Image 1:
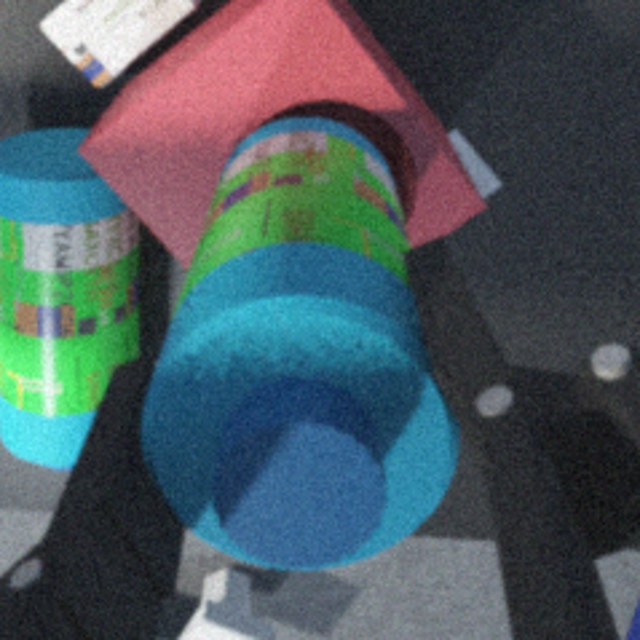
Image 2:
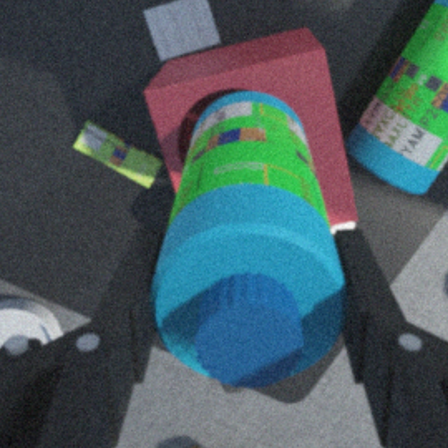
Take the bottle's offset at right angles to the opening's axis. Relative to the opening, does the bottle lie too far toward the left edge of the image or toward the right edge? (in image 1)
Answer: It lies too far toward the left edge.
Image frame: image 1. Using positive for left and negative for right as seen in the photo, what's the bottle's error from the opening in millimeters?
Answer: +6.0 mm
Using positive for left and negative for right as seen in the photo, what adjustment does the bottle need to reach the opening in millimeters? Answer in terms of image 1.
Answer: -6.0 mm
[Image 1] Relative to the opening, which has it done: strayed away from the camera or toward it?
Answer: away
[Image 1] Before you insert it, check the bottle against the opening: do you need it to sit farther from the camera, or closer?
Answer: Closer
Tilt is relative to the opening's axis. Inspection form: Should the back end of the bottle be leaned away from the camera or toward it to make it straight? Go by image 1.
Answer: The back end should be leaned 3° away from the camera.
